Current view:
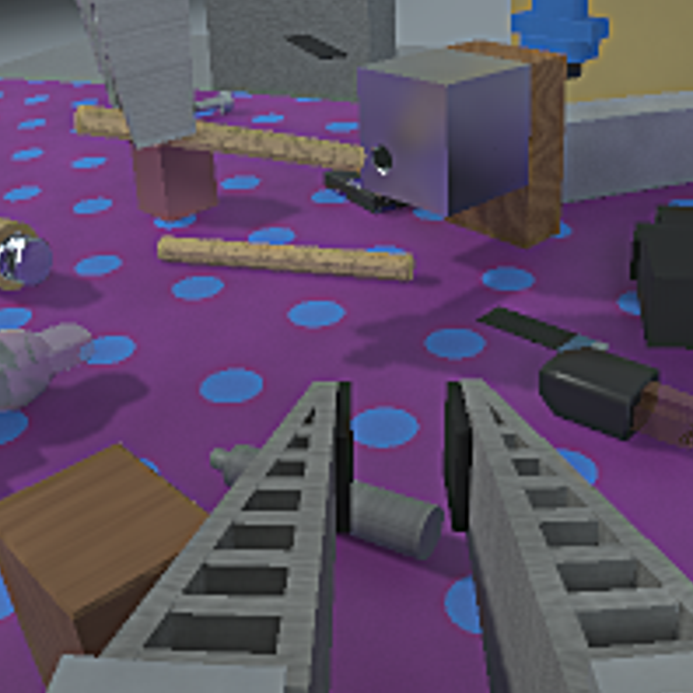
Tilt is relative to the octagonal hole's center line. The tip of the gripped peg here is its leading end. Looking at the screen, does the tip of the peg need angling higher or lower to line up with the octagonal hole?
Higher
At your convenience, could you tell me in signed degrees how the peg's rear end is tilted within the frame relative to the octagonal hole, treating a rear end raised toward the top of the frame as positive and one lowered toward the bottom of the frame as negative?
+24°
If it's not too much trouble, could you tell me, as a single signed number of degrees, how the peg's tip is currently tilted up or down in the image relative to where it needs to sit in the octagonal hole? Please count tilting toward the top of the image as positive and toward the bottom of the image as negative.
-24°
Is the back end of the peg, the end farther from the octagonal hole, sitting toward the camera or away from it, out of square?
Away from it
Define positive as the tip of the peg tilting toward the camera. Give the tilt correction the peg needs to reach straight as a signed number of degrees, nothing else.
-10
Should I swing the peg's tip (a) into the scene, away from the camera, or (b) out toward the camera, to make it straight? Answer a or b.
a
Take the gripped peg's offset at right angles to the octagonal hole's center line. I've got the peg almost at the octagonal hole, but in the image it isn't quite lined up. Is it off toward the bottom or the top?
top
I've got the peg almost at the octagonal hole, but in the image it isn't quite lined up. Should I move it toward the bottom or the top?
bottom
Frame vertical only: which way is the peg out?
Toward the top
